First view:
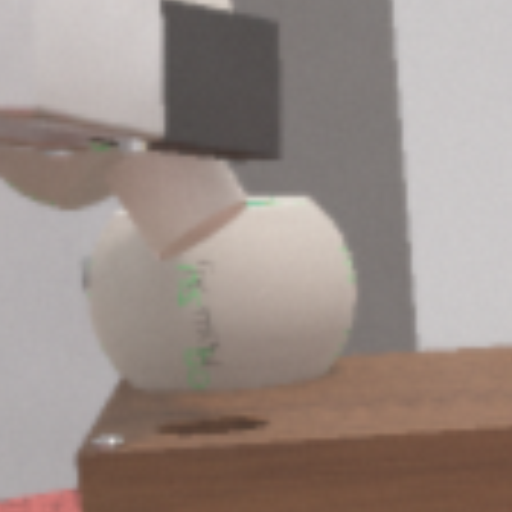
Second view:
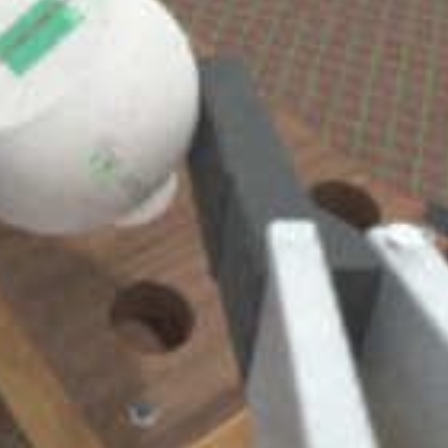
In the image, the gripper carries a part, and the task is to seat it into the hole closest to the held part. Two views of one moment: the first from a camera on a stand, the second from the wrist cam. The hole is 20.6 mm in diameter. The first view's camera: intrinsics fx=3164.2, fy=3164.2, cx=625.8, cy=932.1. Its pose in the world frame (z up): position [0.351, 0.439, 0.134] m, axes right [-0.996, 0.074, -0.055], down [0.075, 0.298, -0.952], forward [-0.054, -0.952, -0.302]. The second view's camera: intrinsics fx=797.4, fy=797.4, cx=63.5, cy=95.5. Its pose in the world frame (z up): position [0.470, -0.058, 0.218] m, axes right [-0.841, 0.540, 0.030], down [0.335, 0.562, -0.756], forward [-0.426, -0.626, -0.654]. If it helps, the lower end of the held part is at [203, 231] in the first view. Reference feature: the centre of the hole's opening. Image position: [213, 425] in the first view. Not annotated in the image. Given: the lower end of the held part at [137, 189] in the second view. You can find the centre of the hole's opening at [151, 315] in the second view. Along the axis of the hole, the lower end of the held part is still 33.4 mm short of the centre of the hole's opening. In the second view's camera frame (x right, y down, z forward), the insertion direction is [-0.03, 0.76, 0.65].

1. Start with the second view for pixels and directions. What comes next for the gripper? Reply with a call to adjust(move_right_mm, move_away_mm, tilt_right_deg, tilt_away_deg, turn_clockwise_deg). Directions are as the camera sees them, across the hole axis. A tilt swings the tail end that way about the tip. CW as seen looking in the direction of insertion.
adjust(7.7, -9.1, 29, 13, 0)
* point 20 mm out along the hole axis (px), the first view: [202, 313]
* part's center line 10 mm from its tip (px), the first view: [172, 183]
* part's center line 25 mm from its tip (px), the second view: [84, 125]
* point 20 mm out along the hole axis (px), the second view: [160, 264]
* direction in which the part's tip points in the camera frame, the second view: [0.49, 0.60, 0.64]
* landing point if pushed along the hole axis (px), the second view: [125, 279]
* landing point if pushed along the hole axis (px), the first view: [221, 416]

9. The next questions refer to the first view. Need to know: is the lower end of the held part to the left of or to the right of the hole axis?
right
